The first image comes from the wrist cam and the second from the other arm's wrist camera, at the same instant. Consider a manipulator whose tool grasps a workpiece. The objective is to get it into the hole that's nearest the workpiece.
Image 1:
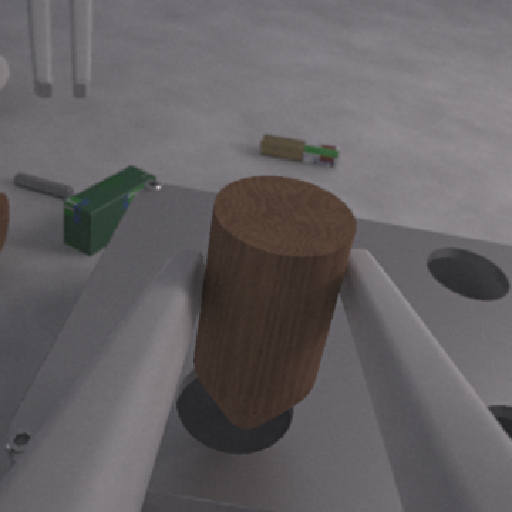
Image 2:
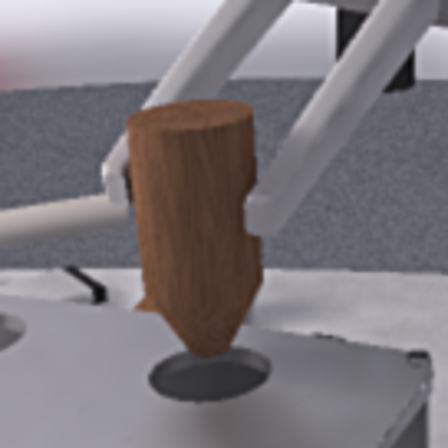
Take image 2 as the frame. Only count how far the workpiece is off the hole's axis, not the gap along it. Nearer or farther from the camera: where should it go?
nearer

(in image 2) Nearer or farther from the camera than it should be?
farther
